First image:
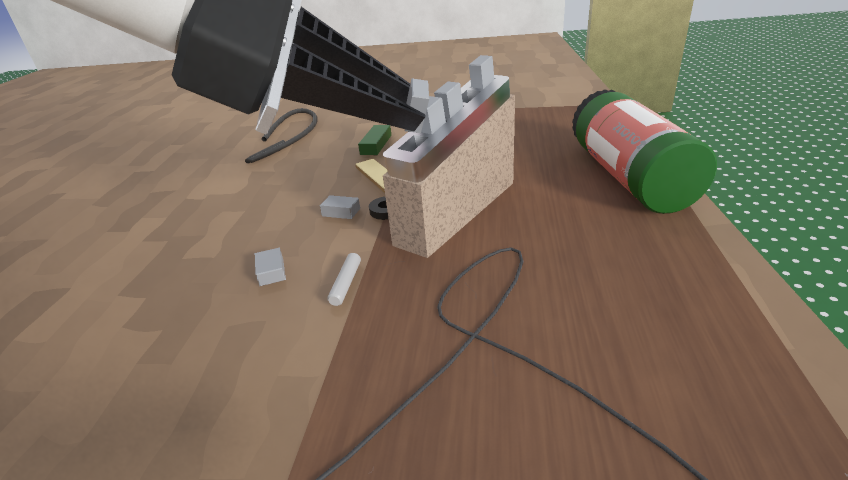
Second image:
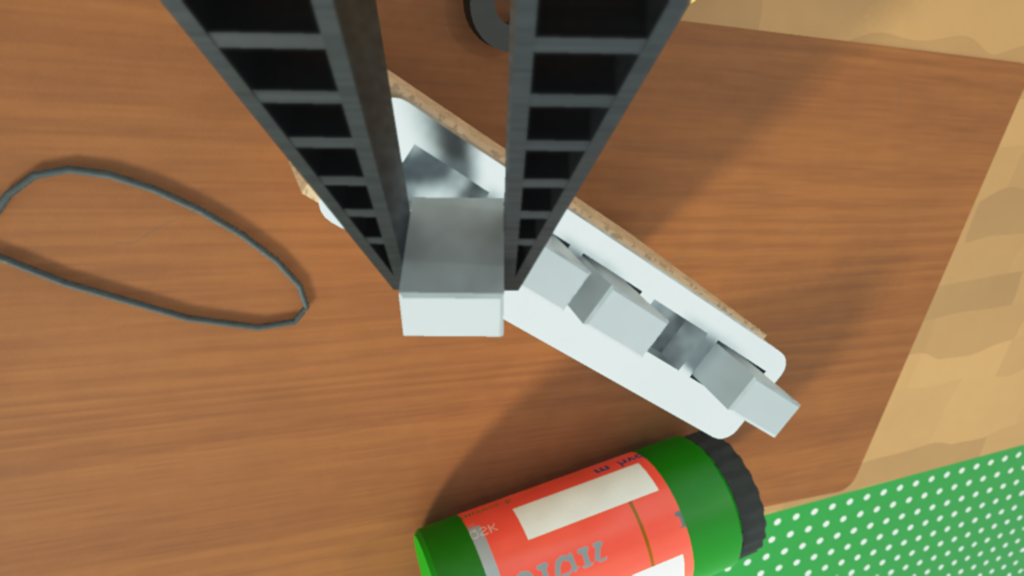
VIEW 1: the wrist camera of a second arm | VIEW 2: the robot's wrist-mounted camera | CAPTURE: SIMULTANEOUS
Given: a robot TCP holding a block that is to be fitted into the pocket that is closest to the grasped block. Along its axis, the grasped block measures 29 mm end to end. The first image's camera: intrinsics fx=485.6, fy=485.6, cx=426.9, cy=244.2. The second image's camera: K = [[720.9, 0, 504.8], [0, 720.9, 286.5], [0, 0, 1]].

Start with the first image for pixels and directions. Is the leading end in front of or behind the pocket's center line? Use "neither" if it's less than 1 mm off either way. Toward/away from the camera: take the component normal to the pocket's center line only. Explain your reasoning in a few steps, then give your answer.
The first image: leading end at x=412, y=123, pocket at x=413, y=143
The second image: leading end at x=458, y=216, pocket at x=437, y=192
Let g be the gap along the axis, d the offset away from the first image's camera, and s the offset to the right in the first image
s ≈ 2.2 mm
In the first image it looks 12.6 mm out along the axis: 0.88 g + 0.48 d = 12.6
In the second image it looks 1.2 mm across the axis (right is positive): 0.92 d - 0.4 s = 1.2
Solving: g = 13.1 mm, d = 2.3 mm
Answer: Behind

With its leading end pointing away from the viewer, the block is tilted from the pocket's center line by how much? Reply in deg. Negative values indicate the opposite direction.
16

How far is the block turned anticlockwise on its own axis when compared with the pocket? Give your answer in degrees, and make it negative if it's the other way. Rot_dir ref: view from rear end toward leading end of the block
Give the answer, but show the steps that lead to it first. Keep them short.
Across its leading end, its midline runs from x=405, y=122 to x=419, y=124
Matched to the pocket, that would run from x=406, y=120 to x=417, y=127
So it's rolled about 37° anticlockwise
Answer: 37

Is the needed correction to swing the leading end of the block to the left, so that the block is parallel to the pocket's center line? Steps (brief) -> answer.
Leading end at x=412, y=123
20 mm back along its center line: x=417, y=99
If it were straight, that would be at x=406, y=96
The difference has a component of 10.2 px to the right
At about 1.54 px/mm, that's 10.2 / 1.54 = 6.6 mm
Its rear end leans asin(6.6 / 20) = 19° that way, so its leading end points to the left
Answer: No
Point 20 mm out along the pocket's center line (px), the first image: x=407, y=116
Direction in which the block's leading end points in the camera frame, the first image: [-0.20, 0.58, 0.79]
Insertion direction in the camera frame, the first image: [0.17, 0.74, 0.65]
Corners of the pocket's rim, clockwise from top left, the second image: x=414, y=143, x=489, y=192, x=458, y=238, x=382, y=193
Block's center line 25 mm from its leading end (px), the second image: x=453, y=300
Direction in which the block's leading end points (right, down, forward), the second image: [-0.01, -0.68, 0.73]
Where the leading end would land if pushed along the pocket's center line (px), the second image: x=447, y=200
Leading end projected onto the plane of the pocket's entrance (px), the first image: x=415, y=140

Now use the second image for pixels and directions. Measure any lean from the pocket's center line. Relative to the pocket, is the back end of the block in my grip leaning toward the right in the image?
No
